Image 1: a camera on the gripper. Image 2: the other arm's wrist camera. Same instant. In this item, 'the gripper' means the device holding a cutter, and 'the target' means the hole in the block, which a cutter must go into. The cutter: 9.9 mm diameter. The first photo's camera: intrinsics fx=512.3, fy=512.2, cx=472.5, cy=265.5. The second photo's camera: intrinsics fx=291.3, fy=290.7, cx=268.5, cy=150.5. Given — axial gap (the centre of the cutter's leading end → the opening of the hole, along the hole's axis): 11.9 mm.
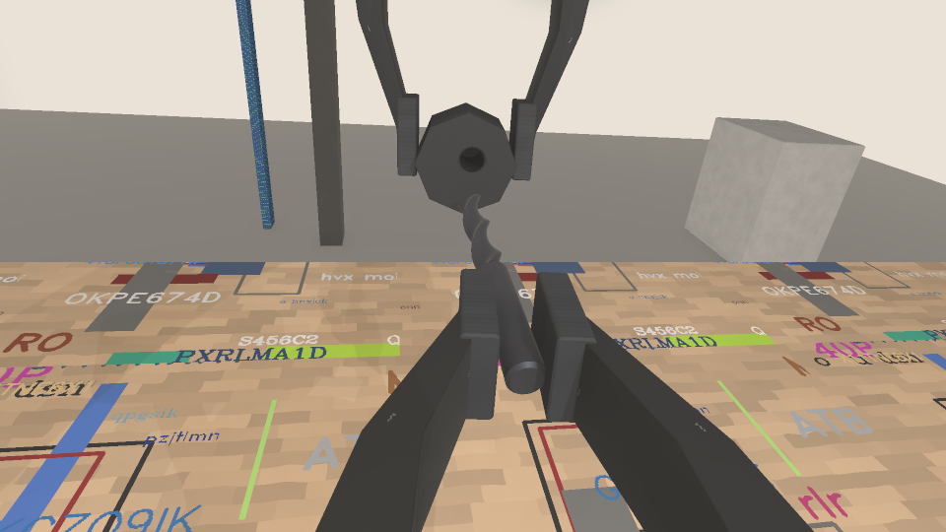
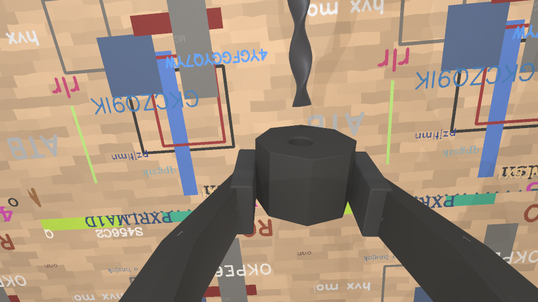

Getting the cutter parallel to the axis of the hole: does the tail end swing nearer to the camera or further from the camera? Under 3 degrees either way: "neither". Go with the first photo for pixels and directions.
nearer
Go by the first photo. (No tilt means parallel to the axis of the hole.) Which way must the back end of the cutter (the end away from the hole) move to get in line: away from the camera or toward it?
Toward it
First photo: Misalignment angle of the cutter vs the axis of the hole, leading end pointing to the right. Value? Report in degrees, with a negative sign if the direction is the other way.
-4
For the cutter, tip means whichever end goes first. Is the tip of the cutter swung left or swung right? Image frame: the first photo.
It's swung left.
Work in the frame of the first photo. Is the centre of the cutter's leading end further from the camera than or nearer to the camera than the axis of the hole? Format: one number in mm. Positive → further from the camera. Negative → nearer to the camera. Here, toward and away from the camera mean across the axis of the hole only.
+13
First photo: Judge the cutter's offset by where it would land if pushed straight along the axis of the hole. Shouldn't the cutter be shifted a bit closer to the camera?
Yes
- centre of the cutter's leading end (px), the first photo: (469, 200)
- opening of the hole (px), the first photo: (472, 160)
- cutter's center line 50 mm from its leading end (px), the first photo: (488, 259)
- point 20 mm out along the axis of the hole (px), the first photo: (474, 173)
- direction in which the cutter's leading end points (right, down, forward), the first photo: [-0.13, -0.49, 0.86]
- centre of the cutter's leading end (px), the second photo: (302, 105)
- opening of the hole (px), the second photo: (300, 141)
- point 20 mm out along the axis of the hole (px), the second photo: (303, 92)
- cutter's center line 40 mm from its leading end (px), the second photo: (299, 5)
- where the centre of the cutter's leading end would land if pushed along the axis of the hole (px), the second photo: (300, 131)
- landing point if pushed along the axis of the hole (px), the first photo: (467, 191)
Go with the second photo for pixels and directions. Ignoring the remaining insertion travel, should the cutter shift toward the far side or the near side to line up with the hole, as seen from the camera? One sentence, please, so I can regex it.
It should shift toward the near side.
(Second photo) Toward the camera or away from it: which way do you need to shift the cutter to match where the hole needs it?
Toward
